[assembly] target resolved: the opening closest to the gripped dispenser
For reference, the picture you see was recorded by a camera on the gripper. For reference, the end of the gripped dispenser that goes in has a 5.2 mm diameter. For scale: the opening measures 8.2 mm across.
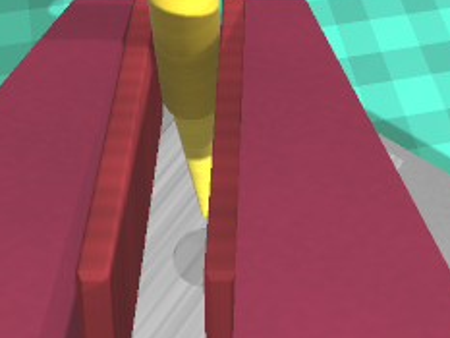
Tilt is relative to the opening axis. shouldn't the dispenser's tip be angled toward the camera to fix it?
yes

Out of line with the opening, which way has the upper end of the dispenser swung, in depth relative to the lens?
Toward the lens

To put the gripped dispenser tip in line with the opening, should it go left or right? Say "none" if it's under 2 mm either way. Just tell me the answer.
none

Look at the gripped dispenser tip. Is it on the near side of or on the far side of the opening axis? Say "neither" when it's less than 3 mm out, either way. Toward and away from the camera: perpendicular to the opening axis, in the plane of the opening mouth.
neither

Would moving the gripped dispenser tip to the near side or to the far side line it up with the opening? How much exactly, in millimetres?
near side, 0.4 mm

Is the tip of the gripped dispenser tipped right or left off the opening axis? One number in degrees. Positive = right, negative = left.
3

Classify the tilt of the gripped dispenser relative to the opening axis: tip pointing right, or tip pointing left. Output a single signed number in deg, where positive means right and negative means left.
3
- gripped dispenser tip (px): (205, 212)
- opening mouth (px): (203, 256)
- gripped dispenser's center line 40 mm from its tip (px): (189, 55)
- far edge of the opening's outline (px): (205, 228)
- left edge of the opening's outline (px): (173, 256)
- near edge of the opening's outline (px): (202, 286)
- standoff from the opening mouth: 10.6 mm
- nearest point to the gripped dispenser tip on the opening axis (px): (205, 215)
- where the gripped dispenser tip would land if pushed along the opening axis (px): (203, 253)
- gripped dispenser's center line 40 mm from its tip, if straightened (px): (213, 11)
